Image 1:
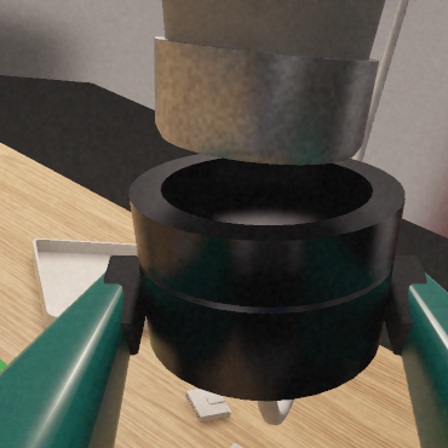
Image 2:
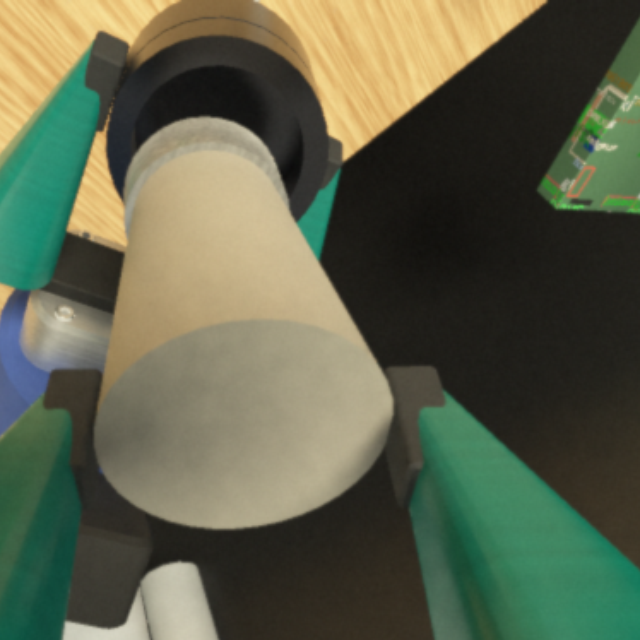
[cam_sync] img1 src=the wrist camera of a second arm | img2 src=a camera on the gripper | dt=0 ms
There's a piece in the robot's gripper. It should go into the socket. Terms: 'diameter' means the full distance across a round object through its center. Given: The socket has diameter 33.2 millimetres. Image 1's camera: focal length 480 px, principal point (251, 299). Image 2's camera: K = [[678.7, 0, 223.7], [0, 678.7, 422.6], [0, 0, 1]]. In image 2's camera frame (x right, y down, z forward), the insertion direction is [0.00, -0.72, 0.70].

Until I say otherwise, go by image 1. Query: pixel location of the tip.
(258, 139)
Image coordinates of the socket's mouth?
(266, 183)
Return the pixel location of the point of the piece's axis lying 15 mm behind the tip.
(270, 18)
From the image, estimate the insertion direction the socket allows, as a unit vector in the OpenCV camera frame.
[0.00, 0.85, 0.53]
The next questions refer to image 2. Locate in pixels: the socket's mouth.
(217, 158)
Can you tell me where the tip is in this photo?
(202, 193)
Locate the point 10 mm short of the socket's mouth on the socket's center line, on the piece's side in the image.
(217, 182)
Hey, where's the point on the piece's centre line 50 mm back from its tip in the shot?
(232, 367)
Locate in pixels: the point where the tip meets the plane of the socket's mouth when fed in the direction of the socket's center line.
(203, 174)
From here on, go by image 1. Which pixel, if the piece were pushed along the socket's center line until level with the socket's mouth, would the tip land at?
(258, 192)
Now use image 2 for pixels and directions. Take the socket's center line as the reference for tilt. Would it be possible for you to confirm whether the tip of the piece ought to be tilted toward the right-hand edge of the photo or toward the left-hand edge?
It ought to be tilted toward the right-hand edge.
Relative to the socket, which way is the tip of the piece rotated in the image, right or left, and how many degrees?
Left, 6 degrees
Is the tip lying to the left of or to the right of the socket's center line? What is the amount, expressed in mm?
Left, 3 mm
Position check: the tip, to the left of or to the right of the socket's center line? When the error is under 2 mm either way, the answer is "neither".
Left
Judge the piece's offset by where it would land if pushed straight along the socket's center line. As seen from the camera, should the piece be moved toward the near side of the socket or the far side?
near
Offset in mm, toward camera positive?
-3 mm
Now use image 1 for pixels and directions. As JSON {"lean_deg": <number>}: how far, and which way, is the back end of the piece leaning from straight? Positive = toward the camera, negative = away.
{"lean_deg": -3}
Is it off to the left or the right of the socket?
left
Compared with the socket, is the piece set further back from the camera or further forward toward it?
Further forward
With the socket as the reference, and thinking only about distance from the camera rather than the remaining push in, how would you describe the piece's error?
Closer to the camera than the target
